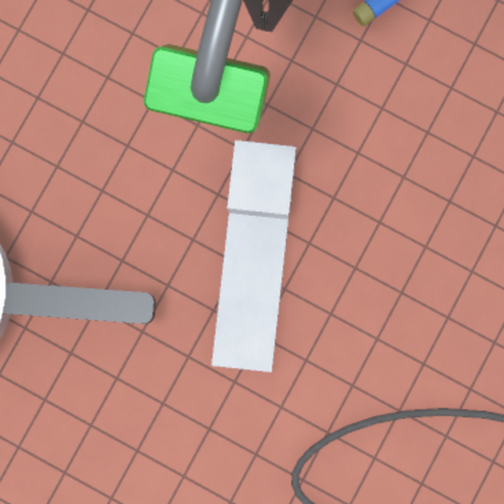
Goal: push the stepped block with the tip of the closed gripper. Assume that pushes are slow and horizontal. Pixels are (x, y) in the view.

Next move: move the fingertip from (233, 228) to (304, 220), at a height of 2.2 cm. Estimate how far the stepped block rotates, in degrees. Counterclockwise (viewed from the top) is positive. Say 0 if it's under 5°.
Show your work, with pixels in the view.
In the view, it goes mostly right.
The center of mass is at (257, 226).
The push's line passes through the center of mass.
Pushing right, through the center of mass, slides it with almost no turn.
Answer: 0
